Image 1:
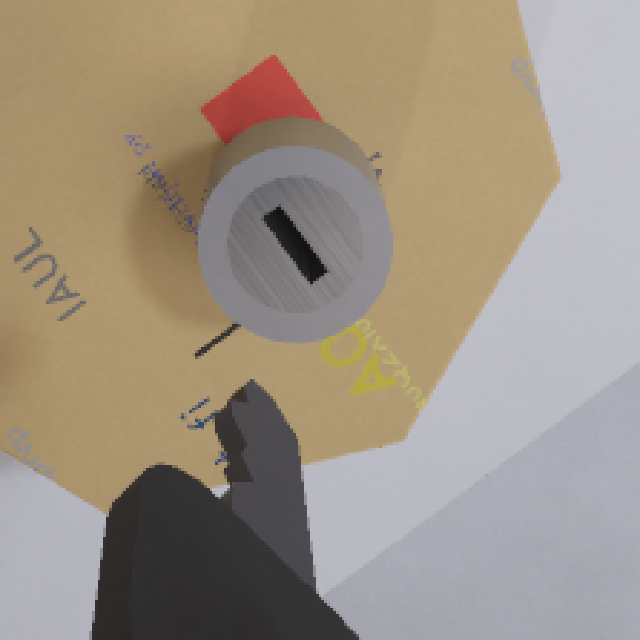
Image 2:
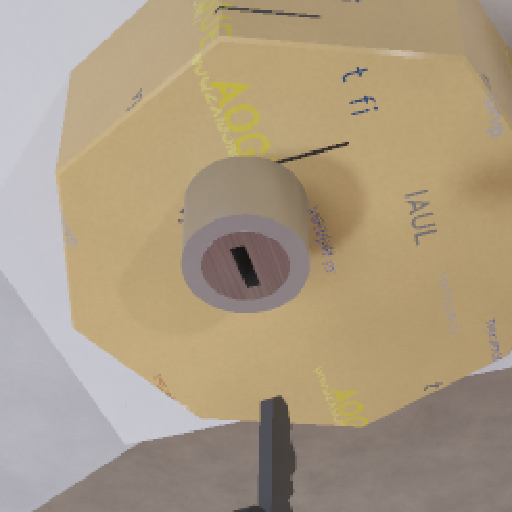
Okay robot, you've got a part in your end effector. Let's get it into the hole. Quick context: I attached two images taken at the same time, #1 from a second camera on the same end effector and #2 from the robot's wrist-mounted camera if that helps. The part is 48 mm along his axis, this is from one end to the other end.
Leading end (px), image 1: (254, 395)
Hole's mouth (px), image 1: (295, 244)
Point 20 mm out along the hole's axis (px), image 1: (300, 317)
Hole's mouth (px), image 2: (245, 266)
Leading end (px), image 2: (278, 402)
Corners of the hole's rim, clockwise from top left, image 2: (229, 248), (244, 244), (261, 284), (247, 288)
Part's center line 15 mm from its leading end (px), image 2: (278, 486)
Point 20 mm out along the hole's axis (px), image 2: (244, 365)
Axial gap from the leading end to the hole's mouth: 28 mm
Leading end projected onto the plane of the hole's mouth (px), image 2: (276, 257)
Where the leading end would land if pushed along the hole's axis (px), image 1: (256, 276)

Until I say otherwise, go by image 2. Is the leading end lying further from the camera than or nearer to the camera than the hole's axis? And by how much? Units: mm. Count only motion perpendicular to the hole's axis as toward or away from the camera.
Nearer, 2 mm

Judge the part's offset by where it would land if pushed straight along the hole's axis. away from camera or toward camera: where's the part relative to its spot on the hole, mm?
toward camera, 2 mm

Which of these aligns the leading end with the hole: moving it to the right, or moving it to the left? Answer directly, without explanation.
Left

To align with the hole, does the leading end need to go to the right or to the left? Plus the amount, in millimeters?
Left, 5 mm

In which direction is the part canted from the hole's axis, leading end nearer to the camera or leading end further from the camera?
Further

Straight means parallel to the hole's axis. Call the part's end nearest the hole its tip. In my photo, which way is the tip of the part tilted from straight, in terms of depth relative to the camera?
Away from the camera

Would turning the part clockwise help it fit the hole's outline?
Yes.

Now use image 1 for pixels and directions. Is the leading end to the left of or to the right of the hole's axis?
Left

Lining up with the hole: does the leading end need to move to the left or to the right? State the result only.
Right
